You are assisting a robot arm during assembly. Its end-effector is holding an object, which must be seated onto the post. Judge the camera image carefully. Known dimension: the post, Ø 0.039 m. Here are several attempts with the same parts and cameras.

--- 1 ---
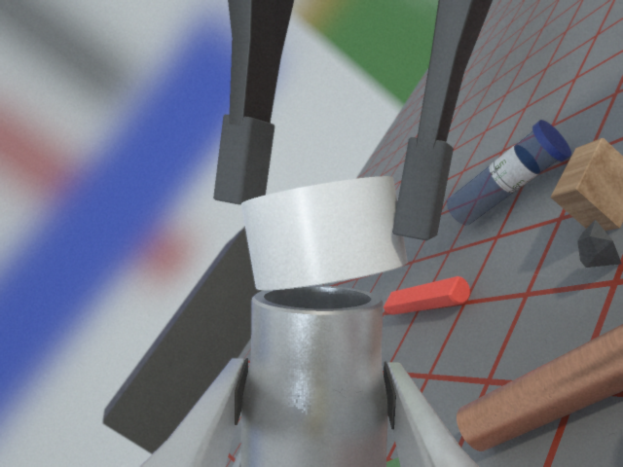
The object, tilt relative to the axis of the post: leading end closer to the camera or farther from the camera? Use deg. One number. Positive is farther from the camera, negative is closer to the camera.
-4

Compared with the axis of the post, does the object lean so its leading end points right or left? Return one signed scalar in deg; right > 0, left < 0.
11

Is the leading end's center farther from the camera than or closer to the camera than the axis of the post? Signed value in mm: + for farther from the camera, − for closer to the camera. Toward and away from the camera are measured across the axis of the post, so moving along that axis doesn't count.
-1.9

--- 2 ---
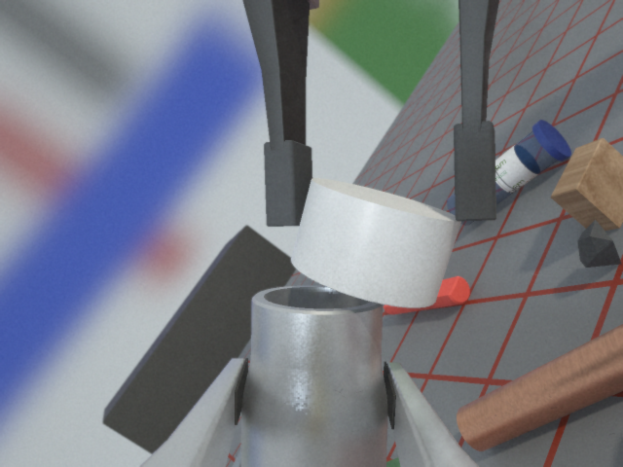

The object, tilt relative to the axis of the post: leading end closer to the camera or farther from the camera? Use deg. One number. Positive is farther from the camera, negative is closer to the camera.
6

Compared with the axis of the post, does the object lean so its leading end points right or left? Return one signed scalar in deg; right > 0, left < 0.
-14

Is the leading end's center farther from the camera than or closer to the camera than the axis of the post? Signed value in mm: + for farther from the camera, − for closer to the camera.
2.5

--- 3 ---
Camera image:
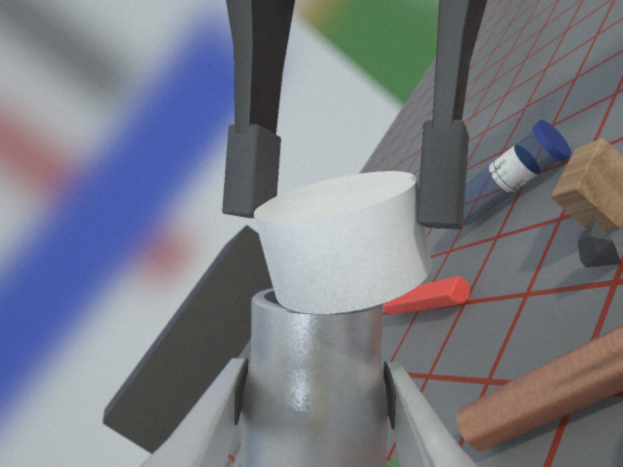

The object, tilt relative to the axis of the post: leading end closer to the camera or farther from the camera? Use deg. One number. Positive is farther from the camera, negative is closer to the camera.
13

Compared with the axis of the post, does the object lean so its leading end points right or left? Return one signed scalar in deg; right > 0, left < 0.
14

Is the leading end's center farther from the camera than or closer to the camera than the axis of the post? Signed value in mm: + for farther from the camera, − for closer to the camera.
-5.9

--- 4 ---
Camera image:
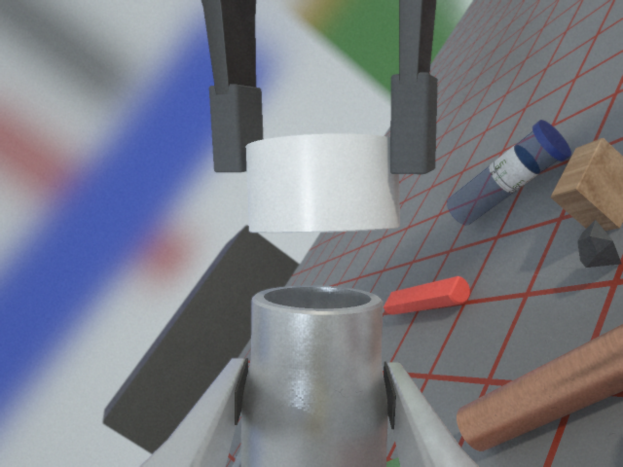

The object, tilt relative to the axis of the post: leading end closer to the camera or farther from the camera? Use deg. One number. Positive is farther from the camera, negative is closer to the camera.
-2

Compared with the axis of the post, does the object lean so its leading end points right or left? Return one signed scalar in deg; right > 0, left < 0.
3

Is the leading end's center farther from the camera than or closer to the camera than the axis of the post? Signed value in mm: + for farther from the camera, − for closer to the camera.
2.1
